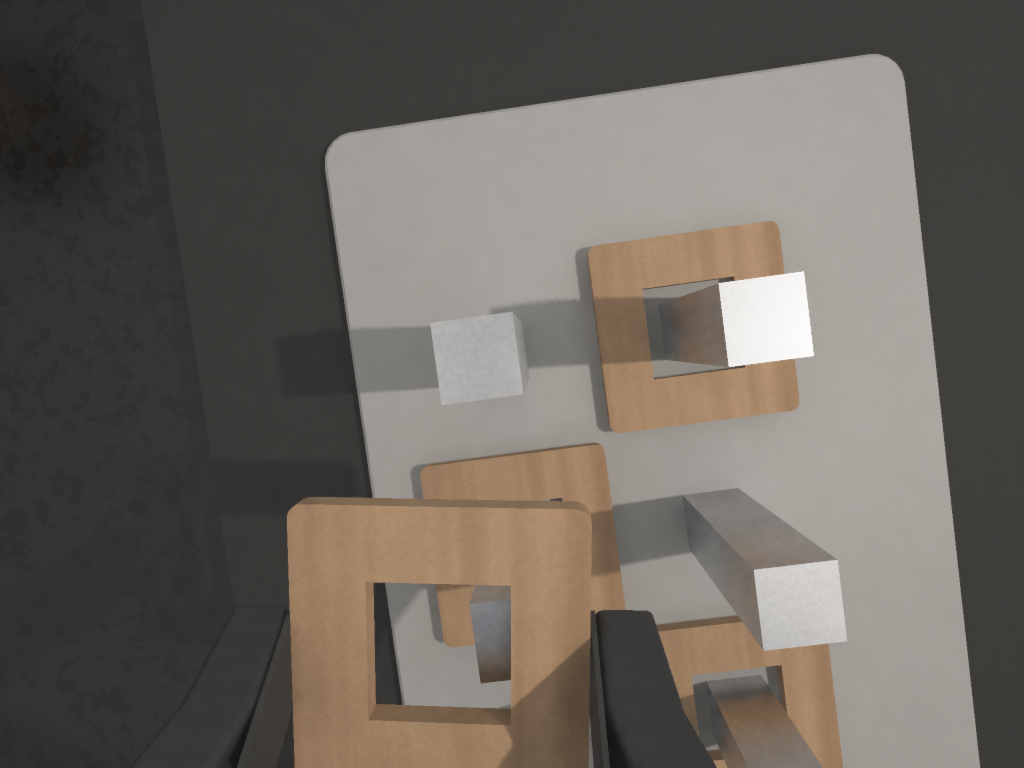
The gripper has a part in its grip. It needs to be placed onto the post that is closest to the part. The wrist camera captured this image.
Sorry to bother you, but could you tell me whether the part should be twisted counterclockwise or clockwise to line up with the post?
Counterclockwise

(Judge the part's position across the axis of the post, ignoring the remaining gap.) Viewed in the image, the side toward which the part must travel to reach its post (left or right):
Right

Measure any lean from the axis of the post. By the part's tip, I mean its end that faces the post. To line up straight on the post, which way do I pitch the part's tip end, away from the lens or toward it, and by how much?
Away from the lens, 3.4°

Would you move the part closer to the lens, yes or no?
No

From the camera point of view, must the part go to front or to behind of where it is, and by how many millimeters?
To behind, 0.8 mm
